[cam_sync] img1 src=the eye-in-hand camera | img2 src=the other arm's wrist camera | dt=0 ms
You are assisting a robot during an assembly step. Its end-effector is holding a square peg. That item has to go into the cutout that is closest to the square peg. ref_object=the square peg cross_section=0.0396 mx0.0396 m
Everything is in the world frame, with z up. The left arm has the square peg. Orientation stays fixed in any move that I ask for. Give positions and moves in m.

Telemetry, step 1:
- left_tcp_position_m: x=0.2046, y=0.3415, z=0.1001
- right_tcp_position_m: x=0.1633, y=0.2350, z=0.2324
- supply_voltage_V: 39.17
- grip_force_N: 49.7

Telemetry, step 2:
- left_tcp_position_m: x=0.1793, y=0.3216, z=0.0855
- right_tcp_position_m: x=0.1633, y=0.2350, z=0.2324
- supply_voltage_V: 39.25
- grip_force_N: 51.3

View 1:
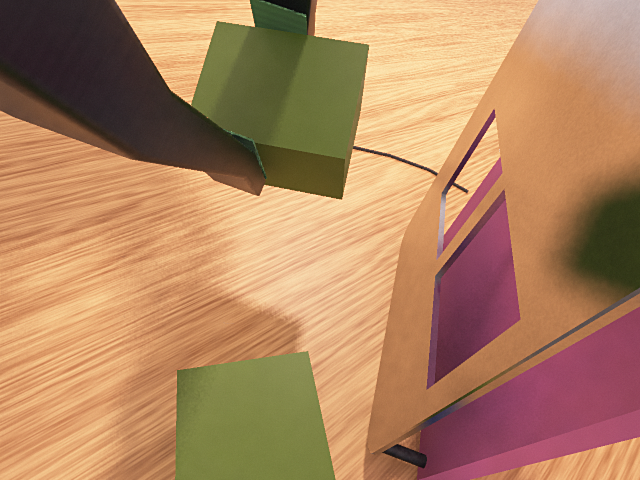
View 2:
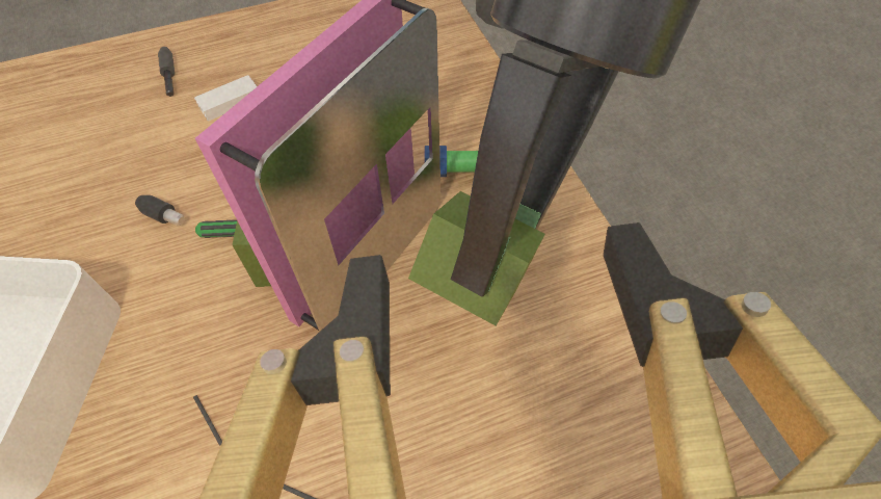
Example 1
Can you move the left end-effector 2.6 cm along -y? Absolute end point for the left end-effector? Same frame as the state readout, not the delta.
x=0.1793, y=0.2956, z=0.0855
